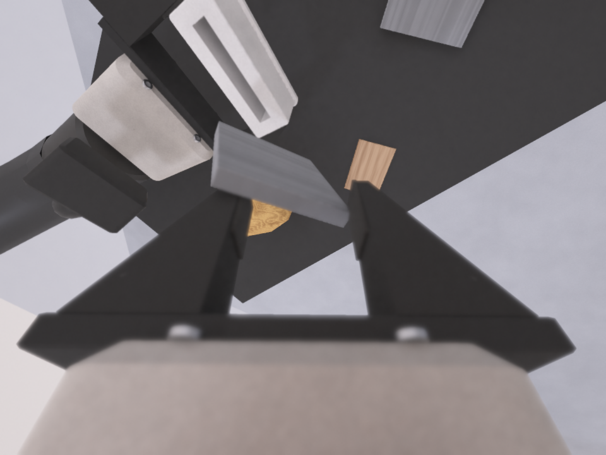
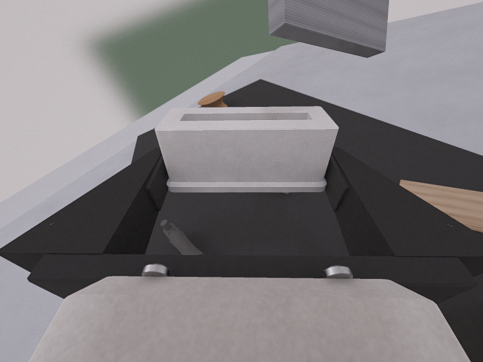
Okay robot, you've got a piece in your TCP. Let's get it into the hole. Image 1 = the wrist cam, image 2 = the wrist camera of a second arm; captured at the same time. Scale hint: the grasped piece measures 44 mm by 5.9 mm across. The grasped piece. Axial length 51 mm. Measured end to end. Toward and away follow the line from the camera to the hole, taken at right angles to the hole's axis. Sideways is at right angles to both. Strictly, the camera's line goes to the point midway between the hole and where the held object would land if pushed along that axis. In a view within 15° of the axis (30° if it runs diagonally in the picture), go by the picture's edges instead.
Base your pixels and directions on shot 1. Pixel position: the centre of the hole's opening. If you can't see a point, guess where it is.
(235, 76)
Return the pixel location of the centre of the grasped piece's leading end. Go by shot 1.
(265, 148)
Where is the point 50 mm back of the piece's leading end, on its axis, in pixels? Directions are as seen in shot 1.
(289, 200)
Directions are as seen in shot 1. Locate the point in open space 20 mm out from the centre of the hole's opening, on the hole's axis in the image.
(221, 97)
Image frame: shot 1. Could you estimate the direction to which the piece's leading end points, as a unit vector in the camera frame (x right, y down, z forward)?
[-0.25, -0.55, 0.79]
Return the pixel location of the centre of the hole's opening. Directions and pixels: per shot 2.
(245, 116)
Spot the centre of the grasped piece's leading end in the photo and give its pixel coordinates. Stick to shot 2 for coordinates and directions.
(334, 44)
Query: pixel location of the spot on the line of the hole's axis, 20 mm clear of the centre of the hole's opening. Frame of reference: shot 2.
(245, 48)
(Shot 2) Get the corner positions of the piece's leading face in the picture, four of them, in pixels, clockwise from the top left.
(269, 35), (284, 23), (385, 51), (367, 58)
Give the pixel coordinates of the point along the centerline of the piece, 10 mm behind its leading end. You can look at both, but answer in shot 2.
(336, 5)
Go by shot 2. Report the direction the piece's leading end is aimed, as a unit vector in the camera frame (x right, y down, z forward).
[0.06, 0.98, 0.20]
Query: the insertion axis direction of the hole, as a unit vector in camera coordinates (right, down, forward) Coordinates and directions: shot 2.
[0.02, 0.78, 0.62]
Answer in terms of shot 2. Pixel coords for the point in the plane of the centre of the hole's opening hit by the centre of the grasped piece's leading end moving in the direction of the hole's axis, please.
(319, 112)
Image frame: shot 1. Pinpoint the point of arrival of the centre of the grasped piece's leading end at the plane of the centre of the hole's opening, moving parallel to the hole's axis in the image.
(274, 124)
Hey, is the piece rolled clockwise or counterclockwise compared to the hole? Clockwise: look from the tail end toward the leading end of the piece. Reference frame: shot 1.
counterclockwise
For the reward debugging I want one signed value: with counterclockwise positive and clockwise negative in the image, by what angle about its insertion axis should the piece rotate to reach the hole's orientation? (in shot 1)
-32°
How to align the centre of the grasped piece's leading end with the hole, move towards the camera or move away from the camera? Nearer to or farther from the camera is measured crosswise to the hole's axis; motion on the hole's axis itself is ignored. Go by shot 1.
towards
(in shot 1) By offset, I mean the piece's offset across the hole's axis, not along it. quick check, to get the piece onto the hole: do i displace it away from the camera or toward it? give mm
toward the camera, 10 mm
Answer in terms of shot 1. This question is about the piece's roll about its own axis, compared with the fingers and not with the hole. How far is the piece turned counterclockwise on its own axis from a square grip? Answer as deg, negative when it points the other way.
-26
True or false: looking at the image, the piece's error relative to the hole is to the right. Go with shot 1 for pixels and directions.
True
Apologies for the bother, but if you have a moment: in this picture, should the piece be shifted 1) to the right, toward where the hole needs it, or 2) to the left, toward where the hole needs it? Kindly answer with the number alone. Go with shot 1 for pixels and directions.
2
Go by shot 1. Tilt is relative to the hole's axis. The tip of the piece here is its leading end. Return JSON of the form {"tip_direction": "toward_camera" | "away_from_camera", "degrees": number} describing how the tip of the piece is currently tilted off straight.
{"tip_direction": "away_from_camera", "degrees": 25}
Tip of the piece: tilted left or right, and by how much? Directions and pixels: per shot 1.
Left by 9°
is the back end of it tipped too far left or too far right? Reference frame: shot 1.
right
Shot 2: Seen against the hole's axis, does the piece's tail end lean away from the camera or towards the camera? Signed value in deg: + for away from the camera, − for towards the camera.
+26
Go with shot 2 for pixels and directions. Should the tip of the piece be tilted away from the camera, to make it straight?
Yes
